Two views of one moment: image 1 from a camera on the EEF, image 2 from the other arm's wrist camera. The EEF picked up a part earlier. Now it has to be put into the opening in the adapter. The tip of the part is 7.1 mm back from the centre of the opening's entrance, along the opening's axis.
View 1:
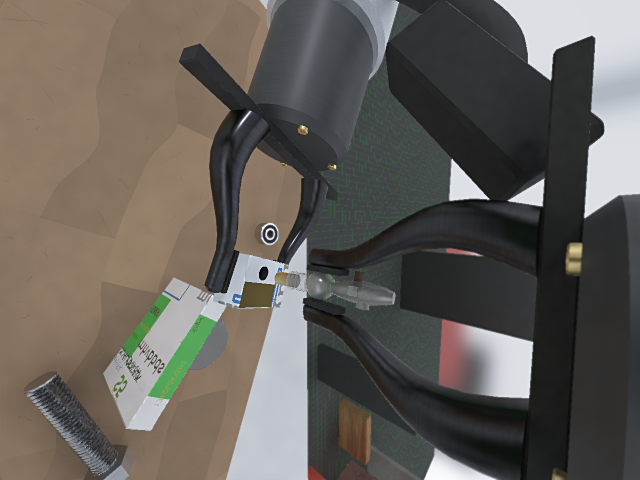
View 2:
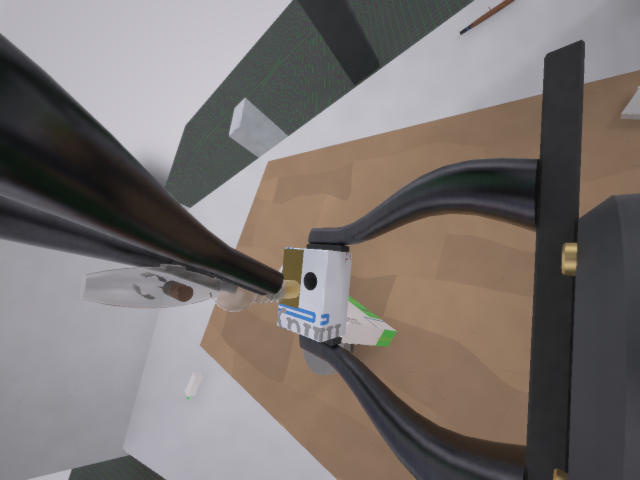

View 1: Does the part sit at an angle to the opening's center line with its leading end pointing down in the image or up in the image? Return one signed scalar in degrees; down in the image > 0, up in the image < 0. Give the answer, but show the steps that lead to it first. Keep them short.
Leading end at (278, 277)
50 mm back along its center line: (380, 296)
If it were straight, that would be at (381, 299)
The difference has a component of 3.2 px up in the image
At about 2.64 px/mm, that's 3.2 / 2.64 = 1.2 mm
Its rear end leans asin(1.2 / 50) = 1° that way, so its leading end points down in the image
So: 1

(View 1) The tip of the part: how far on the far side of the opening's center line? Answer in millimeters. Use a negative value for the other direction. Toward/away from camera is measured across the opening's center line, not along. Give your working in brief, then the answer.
View 1: leading end at (278, 277), opening at (263, 273)
View 2: leading end at (294, 289), opening at (310, 281)
Let g be the gap along the axis, d the offset away from view 1's camera, and s the offset downward in view 1
s ≈ 0.7 mm
In view 1 it looks 7.3 mm out along the axis: 0.78 g + 0.63 d = 7.3
In view 2 it looks 2.7 mm across the axis (down is positive): 0.98 d - 0.18 s = 2.7
Solving: g = 7.0 mm, d = 2.9 mm
So: 2.9

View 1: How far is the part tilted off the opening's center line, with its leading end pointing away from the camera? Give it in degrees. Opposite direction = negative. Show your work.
Leading end at (278, 277)
50 mm back along its center line: (380, 296)
If it were straight, that would be at (381, 299)
The difference has a component of 1.5 px closer to the camera
At about 0.54 px/mm, that's 1.5 / 0.54 = 2.8 mm
Its rear end leans asin(2.8 / 50) = 3° that way, so its leading end points farther from the camera
So: 3

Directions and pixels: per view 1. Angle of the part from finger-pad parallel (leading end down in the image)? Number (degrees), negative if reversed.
0
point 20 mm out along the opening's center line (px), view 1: (298, 280)
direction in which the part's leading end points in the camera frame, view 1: [-0.86, -0.07, 0.50]
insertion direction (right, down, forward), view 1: [-0.88, -0.10, 0.46]
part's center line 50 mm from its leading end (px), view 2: (116, 287)
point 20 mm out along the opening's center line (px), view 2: (266, 282)
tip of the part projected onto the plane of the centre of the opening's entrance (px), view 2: (308, 288)
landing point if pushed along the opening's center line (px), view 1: (266, 275)

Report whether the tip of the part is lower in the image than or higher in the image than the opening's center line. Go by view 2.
lower

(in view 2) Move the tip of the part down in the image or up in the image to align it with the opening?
up

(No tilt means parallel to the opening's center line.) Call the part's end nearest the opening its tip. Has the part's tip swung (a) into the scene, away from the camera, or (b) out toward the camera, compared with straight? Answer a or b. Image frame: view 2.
a

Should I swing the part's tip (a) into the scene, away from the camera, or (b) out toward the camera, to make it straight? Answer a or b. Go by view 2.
b
